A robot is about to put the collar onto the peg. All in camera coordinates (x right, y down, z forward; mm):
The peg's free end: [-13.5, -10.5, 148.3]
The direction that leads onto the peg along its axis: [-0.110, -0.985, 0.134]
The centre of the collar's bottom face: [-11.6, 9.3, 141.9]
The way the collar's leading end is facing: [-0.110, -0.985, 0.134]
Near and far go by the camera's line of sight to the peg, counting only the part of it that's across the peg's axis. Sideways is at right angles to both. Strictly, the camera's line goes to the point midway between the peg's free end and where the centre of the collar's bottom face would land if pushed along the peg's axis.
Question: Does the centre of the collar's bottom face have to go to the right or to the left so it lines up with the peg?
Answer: right

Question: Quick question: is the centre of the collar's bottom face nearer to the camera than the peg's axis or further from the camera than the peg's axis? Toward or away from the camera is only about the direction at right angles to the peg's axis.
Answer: nearer

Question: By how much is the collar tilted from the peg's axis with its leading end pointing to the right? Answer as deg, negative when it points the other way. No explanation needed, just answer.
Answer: 0
